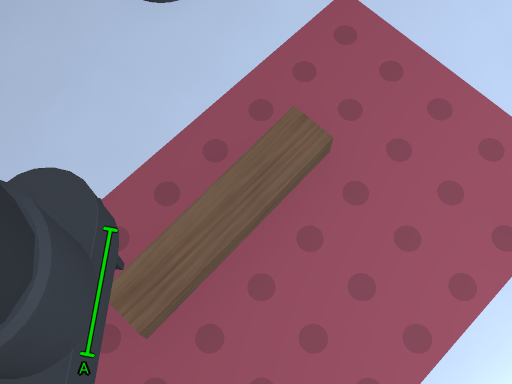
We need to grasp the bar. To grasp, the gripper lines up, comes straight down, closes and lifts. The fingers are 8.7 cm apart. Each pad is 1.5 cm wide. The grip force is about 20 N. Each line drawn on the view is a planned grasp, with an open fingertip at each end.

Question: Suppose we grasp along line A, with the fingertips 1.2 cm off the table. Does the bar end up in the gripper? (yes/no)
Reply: no
